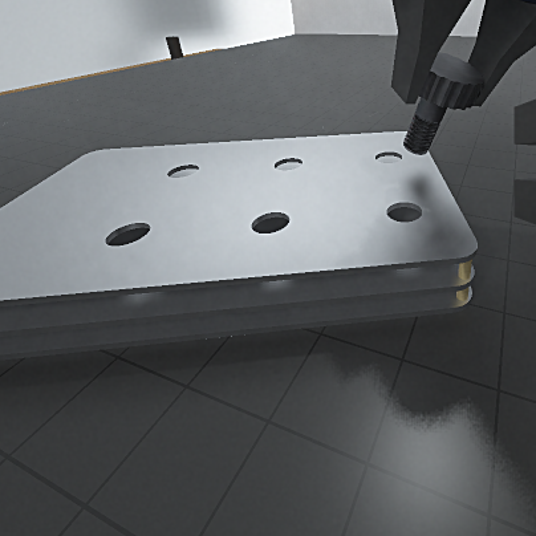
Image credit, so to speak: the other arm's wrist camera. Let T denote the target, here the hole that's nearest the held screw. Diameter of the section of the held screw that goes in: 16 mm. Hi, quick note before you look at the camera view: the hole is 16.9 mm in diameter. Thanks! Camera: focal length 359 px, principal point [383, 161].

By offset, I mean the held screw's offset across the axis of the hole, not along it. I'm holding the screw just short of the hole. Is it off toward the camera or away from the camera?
It's off toward the camera.
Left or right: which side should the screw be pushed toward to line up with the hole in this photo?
left
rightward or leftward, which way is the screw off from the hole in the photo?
rightward
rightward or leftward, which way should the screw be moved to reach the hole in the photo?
leftward
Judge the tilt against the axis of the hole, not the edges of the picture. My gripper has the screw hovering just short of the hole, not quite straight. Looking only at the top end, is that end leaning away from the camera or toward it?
Toward the camera.
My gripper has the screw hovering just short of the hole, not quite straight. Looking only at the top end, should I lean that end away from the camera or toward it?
Away from the camera.
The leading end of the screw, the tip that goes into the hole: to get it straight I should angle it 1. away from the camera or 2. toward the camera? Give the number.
2
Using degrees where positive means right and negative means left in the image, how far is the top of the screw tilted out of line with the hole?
18°
